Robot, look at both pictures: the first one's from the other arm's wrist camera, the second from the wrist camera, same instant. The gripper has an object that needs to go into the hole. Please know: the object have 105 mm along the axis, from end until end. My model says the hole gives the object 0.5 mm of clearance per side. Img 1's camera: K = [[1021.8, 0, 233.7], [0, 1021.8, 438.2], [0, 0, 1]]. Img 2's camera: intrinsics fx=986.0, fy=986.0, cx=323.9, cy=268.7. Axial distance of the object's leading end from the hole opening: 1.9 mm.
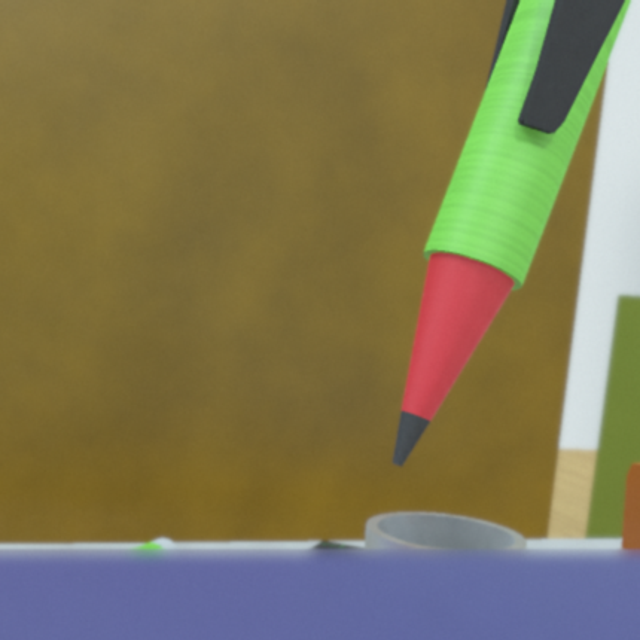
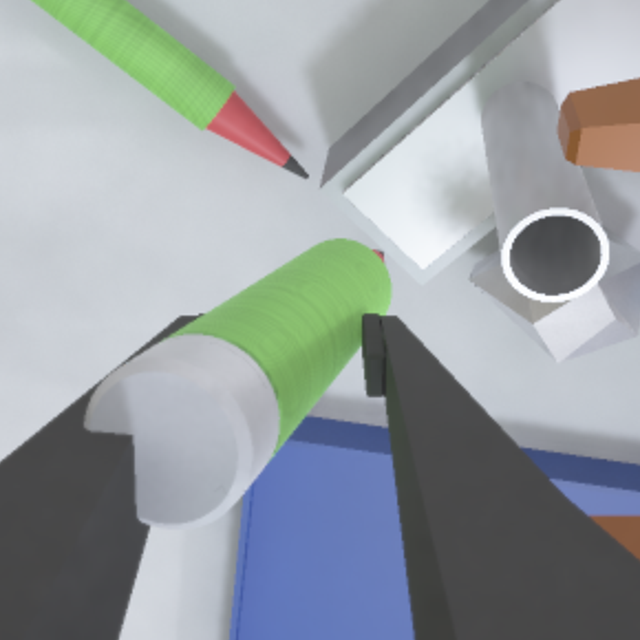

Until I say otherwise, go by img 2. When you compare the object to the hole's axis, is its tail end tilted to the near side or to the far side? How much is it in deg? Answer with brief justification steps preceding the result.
Leading end at [379, 254]
50 mm back along its center line: [315, 312]
If it were straight, that would be at [366, 412]
The difference has a component of 92.7 px to the near side
At about 5.86 px/mm, that's 92.7 / 5.86 = 15.8 mm
Its tail end leans asin(15.8 / 50) = 18° that way, so its leading end points to the far side
So: 18° to the near side
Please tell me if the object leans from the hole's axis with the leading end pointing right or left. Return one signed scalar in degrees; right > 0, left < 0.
6
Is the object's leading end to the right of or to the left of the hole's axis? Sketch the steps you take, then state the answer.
Leading end at [379, 254], hole at [555, 256]
Gap along the axis ≈ 1.9 mm
Pushed straight in, it lands at [380, 250]
Its miss has a component of 174.0 px left
Scale that way ≈ 5.29 px/mm
Offset = 174.0 / 5.29 = 32.9 mm
So: left
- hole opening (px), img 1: [445, 531]
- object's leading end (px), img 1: [397, 464]
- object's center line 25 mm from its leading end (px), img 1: [453, 317]
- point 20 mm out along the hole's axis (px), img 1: [462, 375]
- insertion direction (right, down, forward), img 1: [-0.07, 0.98, 0.17]
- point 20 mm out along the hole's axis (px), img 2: [569, 309]
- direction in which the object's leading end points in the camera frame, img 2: [0.24, -0.18, 0.95]
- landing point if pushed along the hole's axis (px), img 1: [395, 476]
